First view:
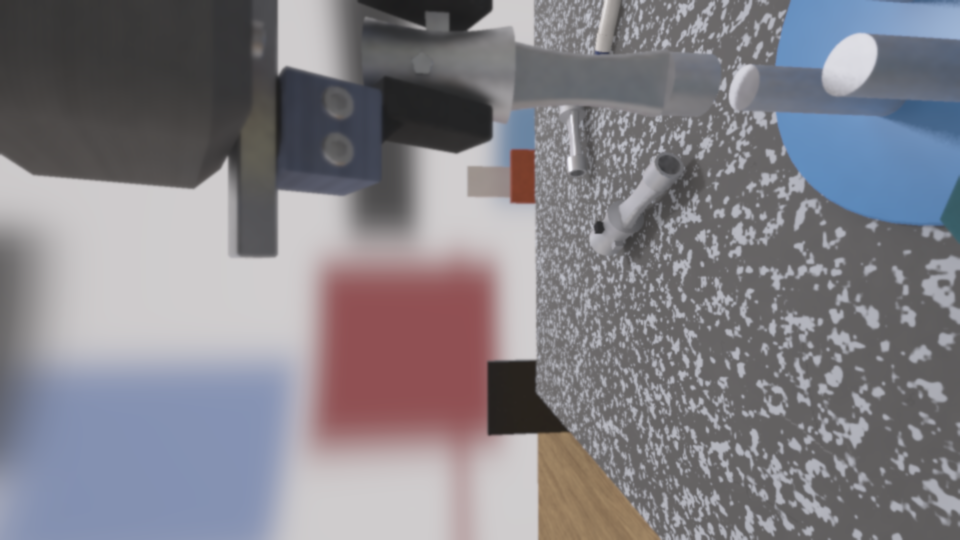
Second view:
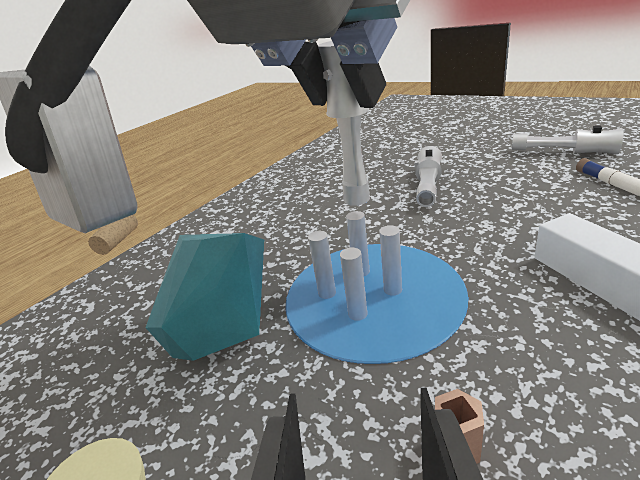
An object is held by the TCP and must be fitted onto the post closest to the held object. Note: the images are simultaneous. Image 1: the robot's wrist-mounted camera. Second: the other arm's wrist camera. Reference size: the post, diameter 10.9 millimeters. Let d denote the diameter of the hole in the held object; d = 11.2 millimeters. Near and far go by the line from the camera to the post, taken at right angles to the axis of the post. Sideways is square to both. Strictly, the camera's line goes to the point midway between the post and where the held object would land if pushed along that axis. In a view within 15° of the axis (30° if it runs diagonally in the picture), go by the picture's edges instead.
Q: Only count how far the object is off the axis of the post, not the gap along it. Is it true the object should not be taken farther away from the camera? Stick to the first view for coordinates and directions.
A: Yes

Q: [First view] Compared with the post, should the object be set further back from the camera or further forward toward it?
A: Further forward
